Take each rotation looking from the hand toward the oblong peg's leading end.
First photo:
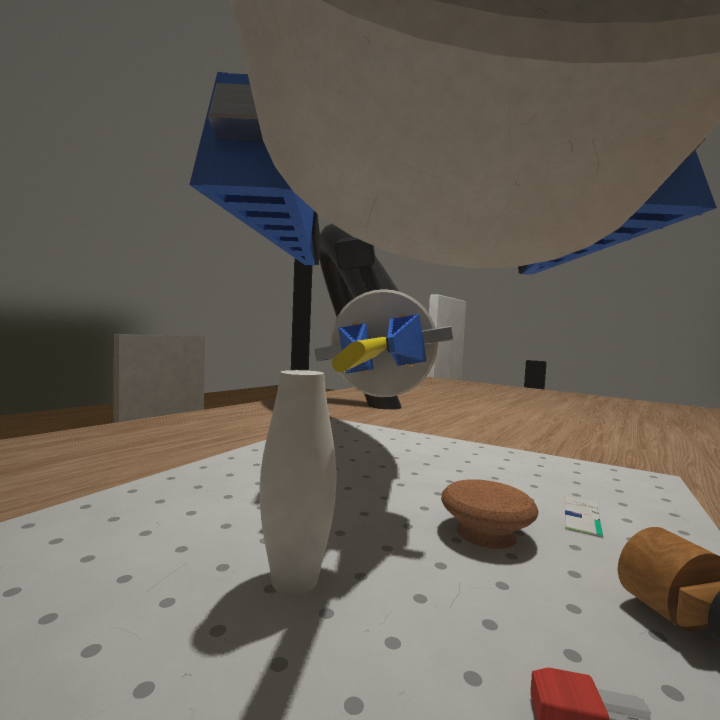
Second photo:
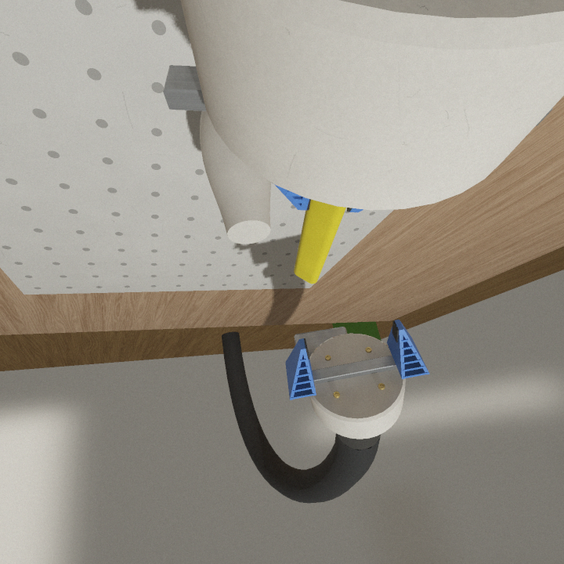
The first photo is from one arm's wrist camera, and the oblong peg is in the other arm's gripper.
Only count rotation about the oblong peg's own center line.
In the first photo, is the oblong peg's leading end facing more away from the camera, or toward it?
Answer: toward
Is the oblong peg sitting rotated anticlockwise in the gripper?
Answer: no
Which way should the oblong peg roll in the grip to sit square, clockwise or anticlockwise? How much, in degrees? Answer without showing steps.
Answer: anticlockwise, 30°
